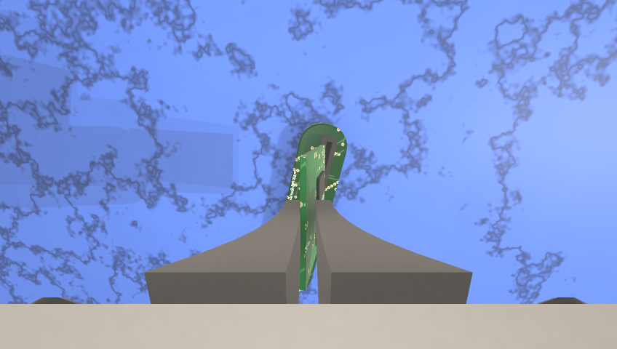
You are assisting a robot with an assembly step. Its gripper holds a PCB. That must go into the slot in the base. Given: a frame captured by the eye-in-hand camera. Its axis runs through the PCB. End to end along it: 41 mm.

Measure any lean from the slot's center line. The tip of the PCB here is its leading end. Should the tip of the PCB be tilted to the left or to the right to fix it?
The tip should be tilted to the left.
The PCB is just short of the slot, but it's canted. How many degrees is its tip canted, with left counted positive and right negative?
-7°
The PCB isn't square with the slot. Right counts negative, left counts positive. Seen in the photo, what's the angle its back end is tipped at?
7°
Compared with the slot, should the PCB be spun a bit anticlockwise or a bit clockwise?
clockwise
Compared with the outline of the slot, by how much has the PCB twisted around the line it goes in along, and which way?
Anticlockwise, 13°.
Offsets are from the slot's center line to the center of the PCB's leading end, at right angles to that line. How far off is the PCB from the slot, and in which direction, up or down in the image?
2.0 mm up
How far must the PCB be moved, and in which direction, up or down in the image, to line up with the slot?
2.0 mm down
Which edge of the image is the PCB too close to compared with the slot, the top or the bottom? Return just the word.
top
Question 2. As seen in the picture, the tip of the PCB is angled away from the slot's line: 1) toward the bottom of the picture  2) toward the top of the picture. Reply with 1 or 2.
1
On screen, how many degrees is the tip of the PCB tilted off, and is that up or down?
4°, down
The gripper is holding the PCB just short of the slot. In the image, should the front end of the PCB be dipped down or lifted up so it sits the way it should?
up
